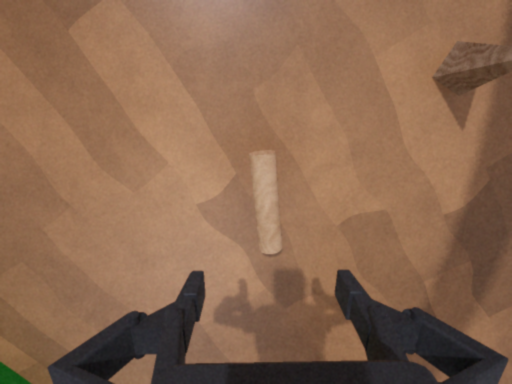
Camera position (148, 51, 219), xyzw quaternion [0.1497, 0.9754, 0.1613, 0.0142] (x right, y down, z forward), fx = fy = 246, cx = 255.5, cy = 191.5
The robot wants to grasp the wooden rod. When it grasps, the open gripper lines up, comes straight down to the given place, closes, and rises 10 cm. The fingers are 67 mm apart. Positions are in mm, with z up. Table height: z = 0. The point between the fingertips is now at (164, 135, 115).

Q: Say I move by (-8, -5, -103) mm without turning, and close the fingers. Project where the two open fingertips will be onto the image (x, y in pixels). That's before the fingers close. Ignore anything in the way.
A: (231, 200) and (305, 199)

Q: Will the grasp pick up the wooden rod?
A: Yes

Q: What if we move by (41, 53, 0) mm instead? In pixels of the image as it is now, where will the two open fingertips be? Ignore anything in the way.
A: (171, 372) and (285, 370)

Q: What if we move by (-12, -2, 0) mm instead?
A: (225, 273) and (357, 272)

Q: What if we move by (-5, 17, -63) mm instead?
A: (232, 244) and (319, 244)

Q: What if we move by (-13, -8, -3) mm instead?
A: (223, 260) and (354, 259)

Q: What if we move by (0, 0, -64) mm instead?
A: (219, 226) and (308, 226)

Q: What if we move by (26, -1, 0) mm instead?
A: (157, 295) and (286, 293)

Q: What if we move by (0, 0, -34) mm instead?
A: (214, 247) and (318, 247)

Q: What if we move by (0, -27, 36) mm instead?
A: (157, 291) and (354, 289)
